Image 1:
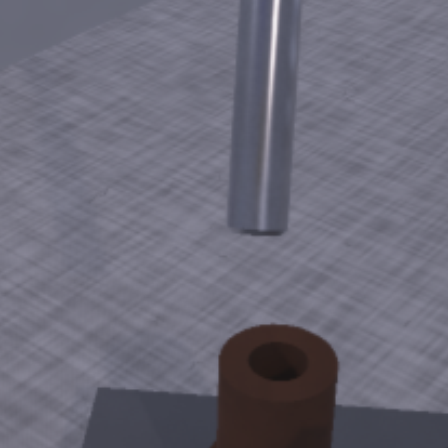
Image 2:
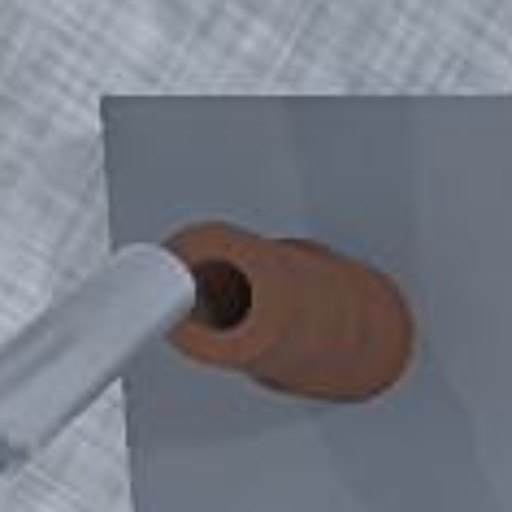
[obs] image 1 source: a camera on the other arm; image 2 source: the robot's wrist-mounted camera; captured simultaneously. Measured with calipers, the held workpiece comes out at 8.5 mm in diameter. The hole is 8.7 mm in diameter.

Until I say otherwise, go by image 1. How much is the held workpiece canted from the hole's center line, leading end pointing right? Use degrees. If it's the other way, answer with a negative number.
-1
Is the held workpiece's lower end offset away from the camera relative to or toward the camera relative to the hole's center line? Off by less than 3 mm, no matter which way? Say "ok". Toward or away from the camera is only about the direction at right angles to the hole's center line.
ok
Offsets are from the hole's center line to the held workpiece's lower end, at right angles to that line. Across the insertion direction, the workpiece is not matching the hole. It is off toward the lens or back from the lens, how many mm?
Back from the lens, 1.5 mm.
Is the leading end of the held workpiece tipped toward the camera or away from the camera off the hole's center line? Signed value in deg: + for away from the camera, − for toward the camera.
-30
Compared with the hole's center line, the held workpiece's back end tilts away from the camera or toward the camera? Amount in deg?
Away, 30°
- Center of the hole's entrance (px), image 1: [278, 361]
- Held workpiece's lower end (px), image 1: [256, 233]
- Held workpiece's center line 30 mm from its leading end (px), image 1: [270, 13]
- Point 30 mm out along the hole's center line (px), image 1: [288, 183]
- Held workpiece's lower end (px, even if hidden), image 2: [157, 279]
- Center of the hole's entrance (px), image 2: [216, 294]
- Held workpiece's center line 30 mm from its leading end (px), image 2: [11, 404]
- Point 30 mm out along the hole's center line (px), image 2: [66, 251]
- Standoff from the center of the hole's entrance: 0.0208 m
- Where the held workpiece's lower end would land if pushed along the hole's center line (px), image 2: [250, 306]
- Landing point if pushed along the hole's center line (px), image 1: [251, 353]
